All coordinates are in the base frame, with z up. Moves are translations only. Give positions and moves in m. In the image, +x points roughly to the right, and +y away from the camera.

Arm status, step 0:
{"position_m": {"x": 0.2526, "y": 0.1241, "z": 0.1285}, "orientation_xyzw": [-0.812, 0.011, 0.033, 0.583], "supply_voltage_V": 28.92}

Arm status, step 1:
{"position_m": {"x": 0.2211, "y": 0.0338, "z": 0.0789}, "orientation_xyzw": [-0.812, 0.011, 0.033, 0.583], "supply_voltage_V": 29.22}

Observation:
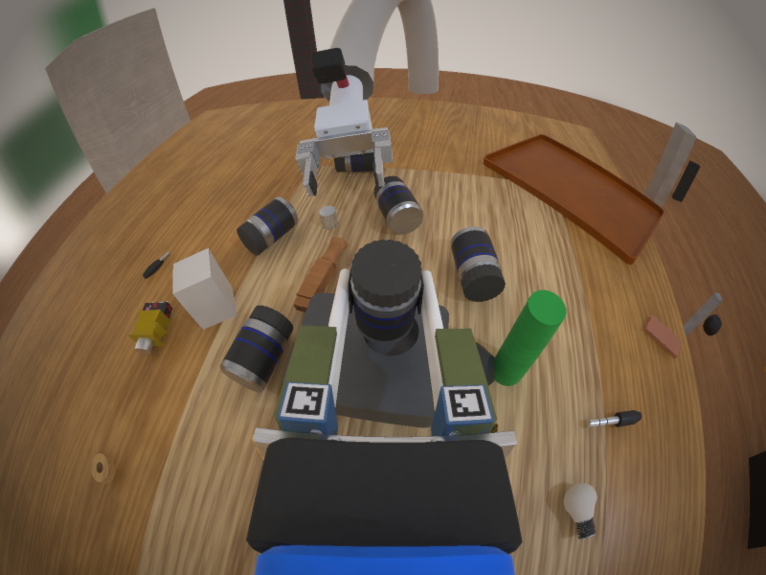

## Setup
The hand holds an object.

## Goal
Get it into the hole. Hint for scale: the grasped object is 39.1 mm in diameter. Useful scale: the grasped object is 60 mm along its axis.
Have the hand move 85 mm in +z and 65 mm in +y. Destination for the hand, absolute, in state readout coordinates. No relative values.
{"x": 0.2211, "y": 0.0988, "z": 0.1639}

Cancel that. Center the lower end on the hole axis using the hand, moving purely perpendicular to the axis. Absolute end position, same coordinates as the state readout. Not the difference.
{"x": 0.2250, "y": 0.0337, "z": 0.0789}

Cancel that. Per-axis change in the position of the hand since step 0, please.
{"x": -0.0315, "y": -0.0903, "z": -0.0496}
